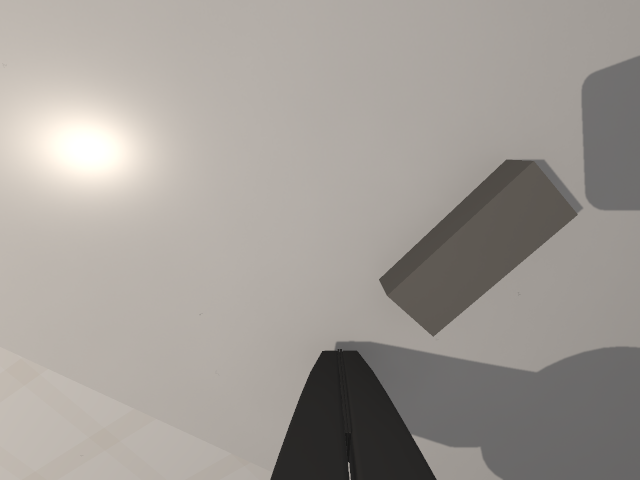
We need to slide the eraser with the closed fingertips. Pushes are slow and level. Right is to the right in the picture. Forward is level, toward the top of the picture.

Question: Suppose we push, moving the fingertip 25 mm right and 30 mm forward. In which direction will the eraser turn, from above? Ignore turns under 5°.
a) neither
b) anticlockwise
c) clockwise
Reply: a
